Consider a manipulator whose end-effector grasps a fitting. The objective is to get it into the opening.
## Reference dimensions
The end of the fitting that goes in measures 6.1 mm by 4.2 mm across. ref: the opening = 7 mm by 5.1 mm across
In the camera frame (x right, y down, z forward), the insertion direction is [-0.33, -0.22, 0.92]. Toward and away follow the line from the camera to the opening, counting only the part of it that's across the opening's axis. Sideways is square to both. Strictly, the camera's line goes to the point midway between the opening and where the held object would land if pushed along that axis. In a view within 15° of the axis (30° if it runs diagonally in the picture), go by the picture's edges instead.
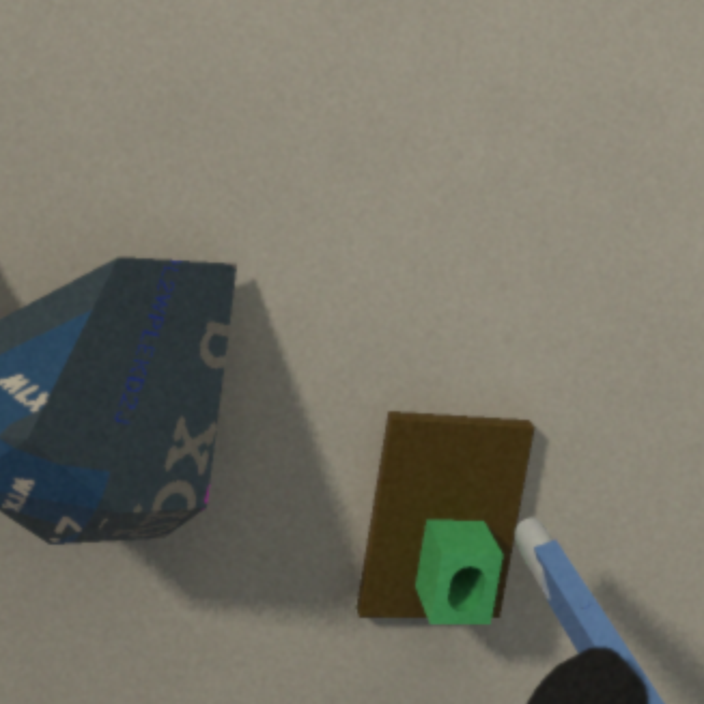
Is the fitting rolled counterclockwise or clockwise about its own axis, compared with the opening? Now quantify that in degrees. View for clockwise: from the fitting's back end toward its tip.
23° counterclockwise

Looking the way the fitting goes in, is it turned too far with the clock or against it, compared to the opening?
Against it
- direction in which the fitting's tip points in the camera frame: [-0.33, -0.22, 0.92]
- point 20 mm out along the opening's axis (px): (502, 665)
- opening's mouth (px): (466, 589)
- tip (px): (530, 536)
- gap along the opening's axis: 3 mm
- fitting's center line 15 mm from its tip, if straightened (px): (562, 588)
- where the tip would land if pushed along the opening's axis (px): (525, 528)

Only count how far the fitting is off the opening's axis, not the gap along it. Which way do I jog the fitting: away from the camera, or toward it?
away

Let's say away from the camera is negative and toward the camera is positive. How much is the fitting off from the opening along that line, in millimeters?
+4 mm
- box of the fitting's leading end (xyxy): [514, 517, 546, 556]
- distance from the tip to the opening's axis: 12 mm
